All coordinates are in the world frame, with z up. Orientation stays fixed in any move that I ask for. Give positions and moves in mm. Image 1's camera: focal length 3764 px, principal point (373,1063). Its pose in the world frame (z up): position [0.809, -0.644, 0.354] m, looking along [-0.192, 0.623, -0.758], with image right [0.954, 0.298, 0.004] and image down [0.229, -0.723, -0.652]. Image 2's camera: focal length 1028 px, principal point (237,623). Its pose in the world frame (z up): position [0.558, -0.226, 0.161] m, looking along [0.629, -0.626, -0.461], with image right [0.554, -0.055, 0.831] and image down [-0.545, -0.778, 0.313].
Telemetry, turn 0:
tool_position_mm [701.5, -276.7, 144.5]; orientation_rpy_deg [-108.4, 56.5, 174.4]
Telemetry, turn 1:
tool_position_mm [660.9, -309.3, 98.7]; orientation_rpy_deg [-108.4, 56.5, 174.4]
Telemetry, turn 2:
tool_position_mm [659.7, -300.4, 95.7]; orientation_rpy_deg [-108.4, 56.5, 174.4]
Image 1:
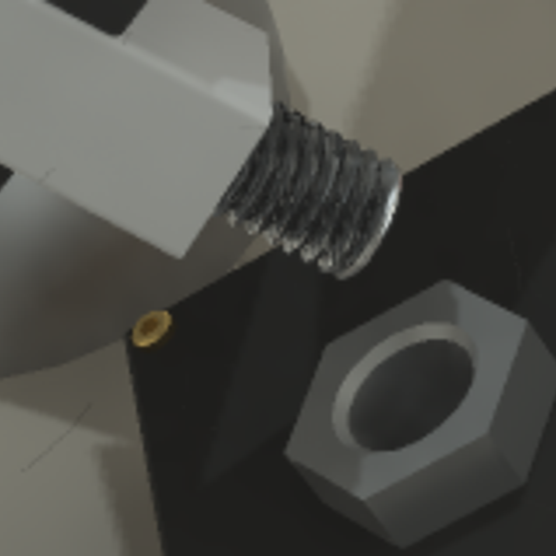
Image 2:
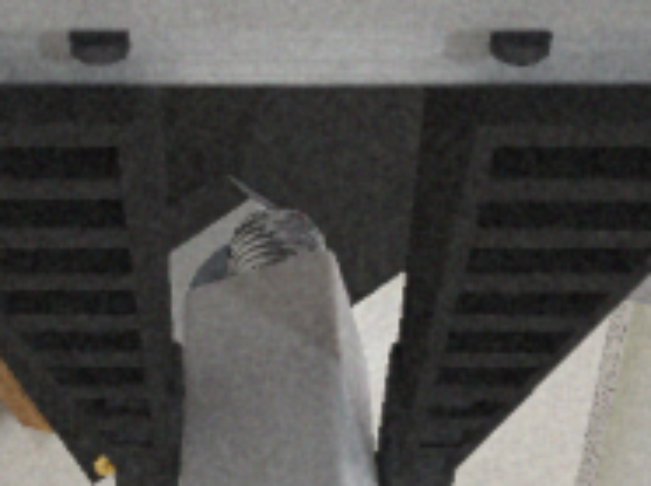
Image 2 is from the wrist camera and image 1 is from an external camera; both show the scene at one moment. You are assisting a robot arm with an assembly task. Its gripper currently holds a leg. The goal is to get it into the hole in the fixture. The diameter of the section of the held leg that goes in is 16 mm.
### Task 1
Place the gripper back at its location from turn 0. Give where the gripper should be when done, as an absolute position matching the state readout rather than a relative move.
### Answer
[701.5, -276.7, 144.5]

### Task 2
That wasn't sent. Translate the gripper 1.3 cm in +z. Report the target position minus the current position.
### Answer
[0.0, 0.0, 13.0]

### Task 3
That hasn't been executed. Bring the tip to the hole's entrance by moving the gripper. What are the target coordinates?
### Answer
[667.9, -312.4, 81.5]
